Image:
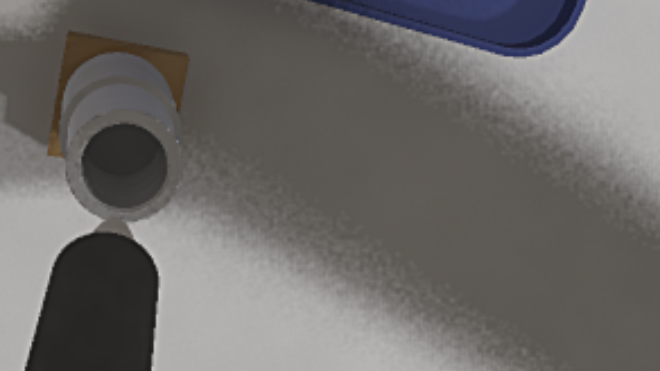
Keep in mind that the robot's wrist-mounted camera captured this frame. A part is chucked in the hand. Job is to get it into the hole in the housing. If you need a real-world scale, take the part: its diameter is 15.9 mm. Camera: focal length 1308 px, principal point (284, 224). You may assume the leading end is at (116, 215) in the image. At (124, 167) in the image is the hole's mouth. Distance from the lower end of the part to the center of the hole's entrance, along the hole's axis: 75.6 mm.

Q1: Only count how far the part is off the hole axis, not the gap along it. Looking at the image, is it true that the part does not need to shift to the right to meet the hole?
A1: No
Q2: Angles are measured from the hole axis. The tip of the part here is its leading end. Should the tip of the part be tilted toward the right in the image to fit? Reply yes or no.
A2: no
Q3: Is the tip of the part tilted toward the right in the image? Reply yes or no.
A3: yes
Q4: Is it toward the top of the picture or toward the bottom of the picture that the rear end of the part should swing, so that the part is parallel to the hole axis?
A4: Up
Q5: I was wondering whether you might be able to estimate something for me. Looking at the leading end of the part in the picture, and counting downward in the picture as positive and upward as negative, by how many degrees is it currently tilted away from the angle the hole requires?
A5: -6.7°
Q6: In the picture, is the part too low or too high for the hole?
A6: It's too high in the picture.
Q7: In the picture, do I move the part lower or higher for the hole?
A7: Move it lower in the picture.
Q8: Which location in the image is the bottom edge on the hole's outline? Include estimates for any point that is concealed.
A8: (125, 208)
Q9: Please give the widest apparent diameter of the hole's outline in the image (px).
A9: 87
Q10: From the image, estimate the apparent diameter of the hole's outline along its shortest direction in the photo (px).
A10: 84
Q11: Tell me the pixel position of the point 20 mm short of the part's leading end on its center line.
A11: (107, 265)
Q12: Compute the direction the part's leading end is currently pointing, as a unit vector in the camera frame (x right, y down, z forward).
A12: [-0.05, -0.38, 0.92]
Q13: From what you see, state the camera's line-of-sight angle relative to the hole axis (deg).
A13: 13.3
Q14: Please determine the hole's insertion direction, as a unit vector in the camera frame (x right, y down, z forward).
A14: [-0.14, -0.27, 0.95]
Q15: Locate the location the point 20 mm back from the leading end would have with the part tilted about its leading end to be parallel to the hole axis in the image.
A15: (119, 250)
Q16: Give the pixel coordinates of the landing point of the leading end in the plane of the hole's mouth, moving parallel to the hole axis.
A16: (110, 125)
